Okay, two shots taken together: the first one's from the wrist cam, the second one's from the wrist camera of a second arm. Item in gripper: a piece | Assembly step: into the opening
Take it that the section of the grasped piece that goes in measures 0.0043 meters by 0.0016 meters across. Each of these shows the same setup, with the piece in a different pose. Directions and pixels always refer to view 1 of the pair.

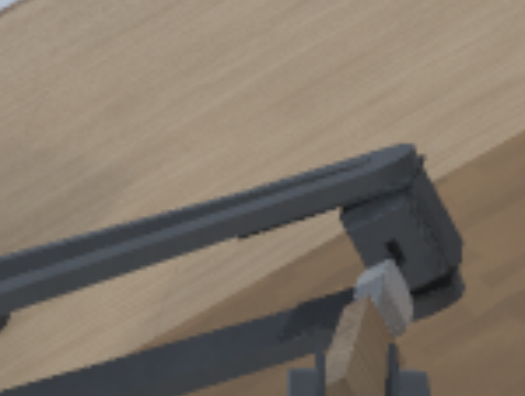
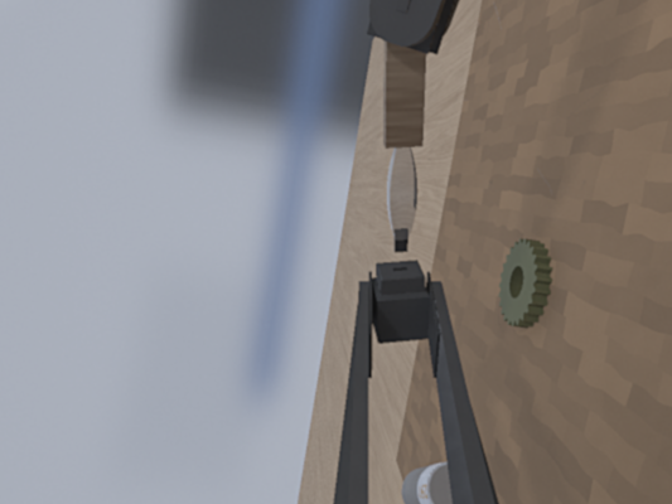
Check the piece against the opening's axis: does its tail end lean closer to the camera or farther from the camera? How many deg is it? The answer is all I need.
0°
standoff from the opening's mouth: 6.5 mm

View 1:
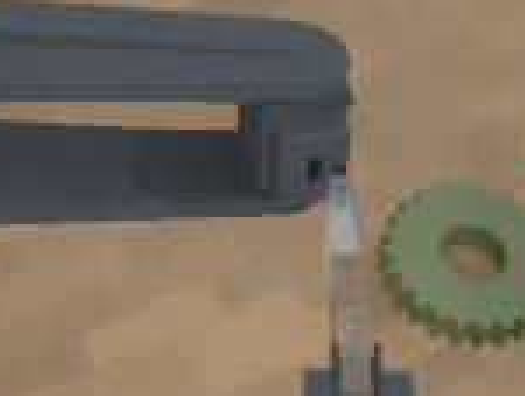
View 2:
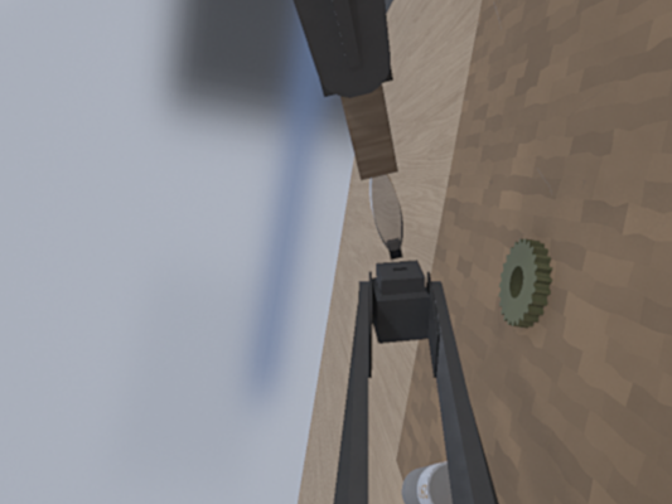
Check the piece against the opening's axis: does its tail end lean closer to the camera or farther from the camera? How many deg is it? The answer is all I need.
17° closer
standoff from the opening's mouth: 2.6 mm

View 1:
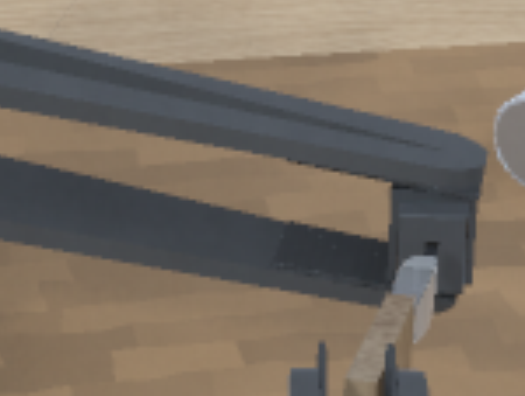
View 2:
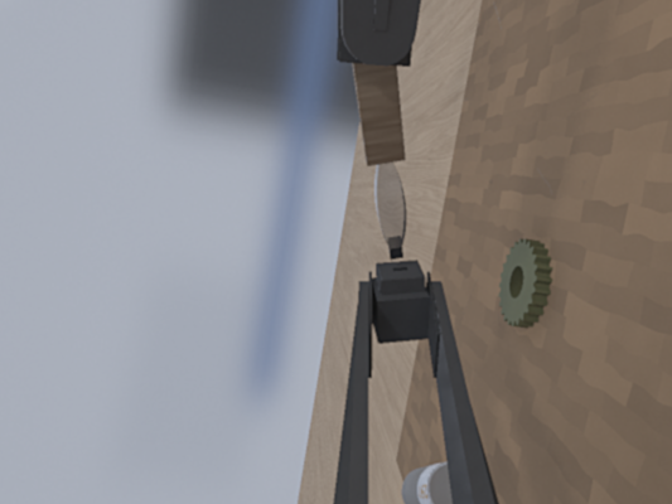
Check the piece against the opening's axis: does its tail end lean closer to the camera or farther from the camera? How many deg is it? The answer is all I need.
8° closer
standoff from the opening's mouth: 4.4 mm
